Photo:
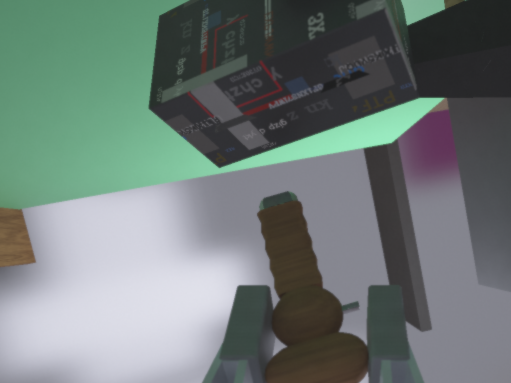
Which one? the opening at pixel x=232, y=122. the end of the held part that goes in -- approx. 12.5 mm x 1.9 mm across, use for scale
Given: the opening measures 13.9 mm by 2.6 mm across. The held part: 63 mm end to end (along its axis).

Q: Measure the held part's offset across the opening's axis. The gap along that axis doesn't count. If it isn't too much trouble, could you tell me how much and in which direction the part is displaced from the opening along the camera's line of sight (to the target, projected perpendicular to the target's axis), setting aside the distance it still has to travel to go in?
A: 21.5 mm away from the camera

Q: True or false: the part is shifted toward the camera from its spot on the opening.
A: False

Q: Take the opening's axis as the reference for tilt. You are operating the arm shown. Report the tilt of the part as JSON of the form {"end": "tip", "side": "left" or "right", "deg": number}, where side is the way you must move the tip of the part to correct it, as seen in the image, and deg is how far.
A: {"end": "tip", "side": "right", "deg": 11}

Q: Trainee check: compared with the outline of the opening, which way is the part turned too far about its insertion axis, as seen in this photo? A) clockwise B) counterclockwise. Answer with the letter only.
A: A

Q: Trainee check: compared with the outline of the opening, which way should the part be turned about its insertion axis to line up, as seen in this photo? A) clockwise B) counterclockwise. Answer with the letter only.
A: B

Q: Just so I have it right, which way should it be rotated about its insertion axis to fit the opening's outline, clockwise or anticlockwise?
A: Anticlockwise

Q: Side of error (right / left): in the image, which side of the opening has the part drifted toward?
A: Right

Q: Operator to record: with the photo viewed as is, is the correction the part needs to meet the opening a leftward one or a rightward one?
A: Leftward

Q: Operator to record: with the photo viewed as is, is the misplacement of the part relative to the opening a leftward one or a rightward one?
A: Rightward
